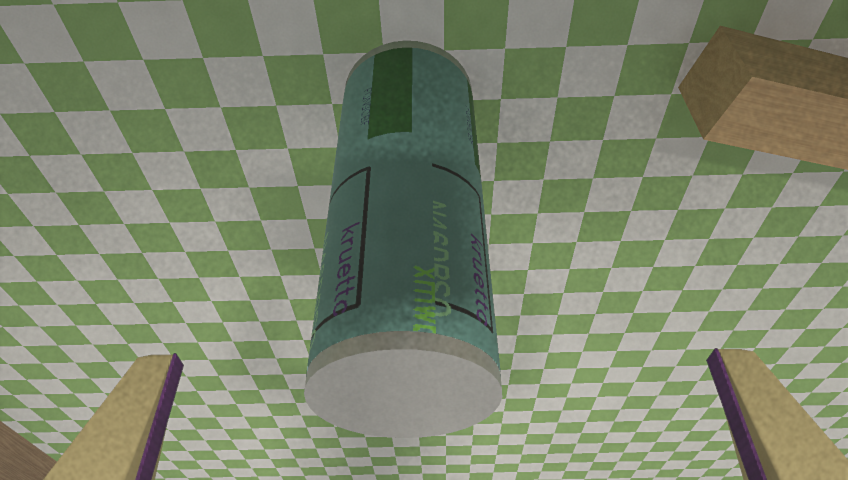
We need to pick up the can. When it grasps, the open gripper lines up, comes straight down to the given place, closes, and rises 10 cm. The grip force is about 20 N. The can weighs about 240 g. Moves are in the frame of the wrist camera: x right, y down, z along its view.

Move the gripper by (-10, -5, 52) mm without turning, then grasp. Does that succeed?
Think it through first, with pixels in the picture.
Open fingertips: (221, 306) and (591, 302)
Their height above the table: 107 mm
Way in: clear.
The fingers overlap it by 27 mm from their tips.
Width at the pads: 52 mm
Once gripped, the pads press on it about 5° from head-on.
Weight: about 240 g
Center of mass: (406, 216), 6 mm horizontally from the middle of where it's gripped
The pads can hold that.
Answer: Yes
